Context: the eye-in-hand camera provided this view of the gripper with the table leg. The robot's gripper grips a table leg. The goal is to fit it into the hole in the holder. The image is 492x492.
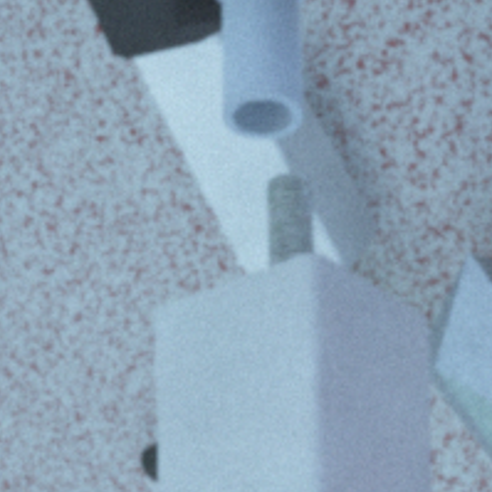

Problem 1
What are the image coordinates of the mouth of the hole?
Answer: [262, 117]
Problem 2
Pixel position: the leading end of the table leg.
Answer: [289, 183]
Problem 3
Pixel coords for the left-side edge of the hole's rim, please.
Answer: [232, 117]
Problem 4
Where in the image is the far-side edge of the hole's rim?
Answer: [263, 134]
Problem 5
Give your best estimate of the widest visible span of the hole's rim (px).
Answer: 60 px
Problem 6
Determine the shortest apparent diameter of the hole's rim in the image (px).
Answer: 35 px
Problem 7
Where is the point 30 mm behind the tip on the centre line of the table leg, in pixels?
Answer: [295, 405]
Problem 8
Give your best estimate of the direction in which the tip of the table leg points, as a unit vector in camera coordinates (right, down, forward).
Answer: [-0.02, -0.94, 0.34]
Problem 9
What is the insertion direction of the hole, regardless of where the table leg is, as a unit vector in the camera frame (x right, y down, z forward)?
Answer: [-0.02, -0.94, 0.34]
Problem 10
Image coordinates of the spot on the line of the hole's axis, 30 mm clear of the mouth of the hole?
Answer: [266, 353]
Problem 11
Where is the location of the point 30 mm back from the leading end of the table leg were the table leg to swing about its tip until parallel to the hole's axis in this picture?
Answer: [295, 405]
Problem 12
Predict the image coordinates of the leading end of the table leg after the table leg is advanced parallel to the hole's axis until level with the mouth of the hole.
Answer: [289, 170]
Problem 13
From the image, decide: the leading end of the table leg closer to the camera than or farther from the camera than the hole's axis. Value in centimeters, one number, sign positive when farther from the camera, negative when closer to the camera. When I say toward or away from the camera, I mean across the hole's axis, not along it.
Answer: 1.18
